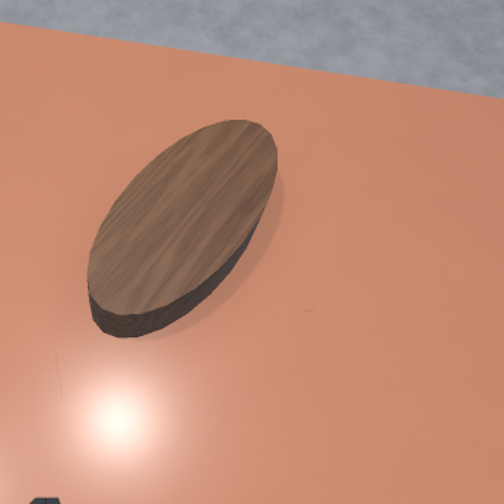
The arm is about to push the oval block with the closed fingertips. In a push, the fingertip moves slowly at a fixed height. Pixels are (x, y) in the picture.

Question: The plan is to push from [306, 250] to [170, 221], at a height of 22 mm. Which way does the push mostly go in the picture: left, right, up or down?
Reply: left

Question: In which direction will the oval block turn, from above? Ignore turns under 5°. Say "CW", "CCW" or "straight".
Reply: straight
